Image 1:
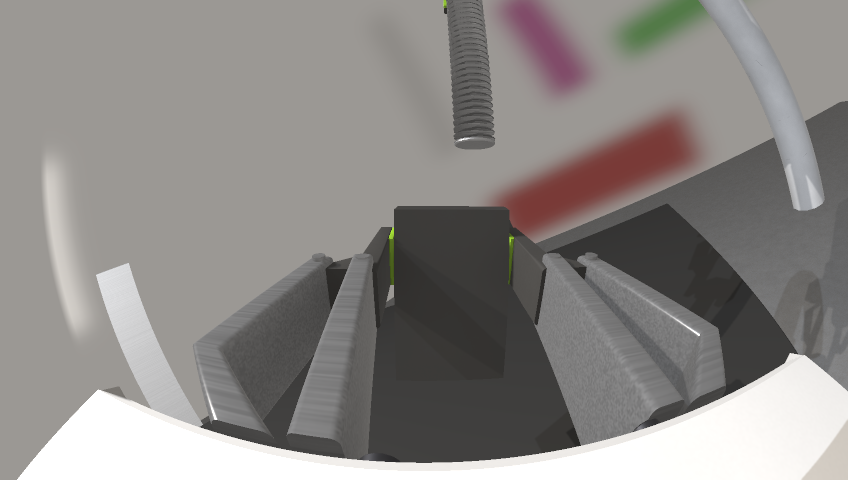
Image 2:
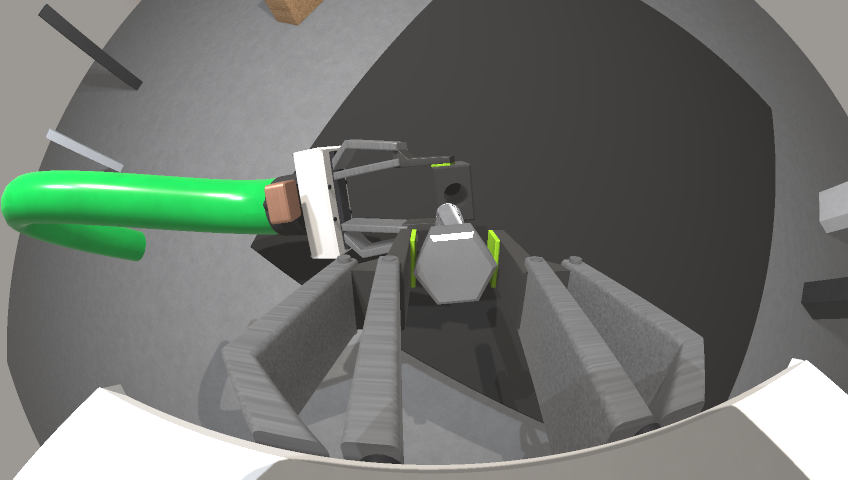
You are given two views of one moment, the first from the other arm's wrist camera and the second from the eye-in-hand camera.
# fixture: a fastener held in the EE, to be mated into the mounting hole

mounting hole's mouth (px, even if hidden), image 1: x=450, y=209
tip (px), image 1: x=474, y=145
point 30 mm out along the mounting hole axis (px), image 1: x=450, y=148
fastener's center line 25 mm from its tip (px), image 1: x=472, y=96
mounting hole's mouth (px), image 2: x=456, y=195
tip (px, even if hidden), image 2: x=448, y=215
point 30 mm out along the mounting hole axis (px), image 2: x=459, y=200
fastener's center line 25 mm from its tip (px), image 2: x=449, y=221
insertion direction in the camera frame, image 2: [0.02, -0.28, 0.96]
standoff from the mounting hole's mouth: 0.0294 m
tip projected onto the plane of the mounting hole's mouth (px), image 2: x=446, y=208
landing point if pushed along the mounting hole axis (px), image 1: x=475, y=207
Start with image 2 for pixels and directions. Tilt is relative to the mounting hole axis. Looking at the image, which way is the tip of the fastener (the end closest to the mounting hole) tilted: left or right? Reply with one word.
right
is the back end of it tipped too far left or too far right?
left
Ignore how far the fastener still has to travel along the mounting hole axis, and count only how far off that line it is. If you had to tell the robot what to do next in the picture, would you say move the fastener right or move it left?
I'd say move it right.
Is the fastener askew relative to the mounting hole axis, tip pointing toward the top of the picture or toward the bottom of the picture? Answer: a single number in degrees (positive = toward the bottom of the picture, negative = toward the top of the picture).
1
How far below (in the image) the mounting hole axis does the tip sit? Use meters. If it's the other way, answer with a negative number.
0.0117
